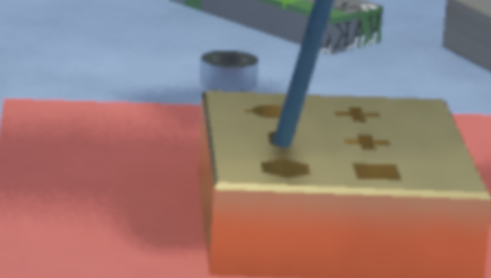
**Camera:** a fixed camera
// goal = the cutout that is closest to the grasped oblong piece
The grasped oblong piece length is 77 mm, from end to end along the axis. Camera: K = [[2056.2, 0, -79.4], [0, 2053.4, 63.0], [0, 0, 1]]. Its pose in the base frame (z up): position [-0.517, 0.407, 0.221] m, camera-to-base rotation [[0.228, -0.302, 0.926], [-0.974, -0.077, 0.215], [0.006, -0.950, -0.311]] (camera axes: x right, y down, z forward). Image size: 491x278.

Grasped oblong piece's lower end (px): x=282, y=142
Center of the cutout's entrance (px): x=278, y=138
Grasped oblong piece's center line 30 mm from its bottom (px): x=314, y=35
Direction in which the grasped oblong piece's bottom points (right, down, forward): [-0.23, 0.94, 0.25]
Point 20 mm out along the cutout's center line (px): x=283, y=68
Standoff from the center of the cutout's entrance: 1 mm
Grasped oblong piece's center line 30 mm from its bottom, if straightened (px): x=289, y=34
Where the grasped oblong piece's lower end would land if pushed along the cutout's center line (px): x=282, y=146
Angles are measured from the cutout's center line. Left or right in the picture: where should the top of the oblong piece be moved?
Left
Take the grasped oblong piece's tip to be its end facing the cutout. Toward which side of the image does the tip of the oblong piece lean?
Left
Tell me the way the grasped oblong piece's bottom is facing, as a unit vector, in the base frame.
[-0.10, 0.21, -0.97]
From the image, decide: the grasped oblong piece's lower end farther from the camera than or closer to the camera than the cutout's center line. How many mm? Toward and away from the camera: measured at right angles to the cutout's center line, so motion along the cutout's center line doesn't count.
Closer, 5 mm
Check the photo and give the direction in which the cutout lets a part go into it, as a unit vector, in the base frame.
[0.00, 0.00, -1.00]
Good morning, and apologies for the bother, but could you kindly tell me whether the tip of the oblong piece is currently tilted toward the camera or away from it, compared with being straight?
Toward
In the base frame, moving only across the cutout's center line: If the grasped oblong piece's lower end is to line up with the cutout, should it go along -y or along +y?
+y
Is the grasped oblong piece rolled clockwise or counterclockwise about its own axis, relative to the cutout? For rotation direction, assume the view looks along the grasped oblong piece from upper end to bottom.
Clockwise
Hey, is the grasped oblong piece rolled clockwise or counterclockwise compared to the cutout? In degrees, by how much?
Clockwise, 13 degrees
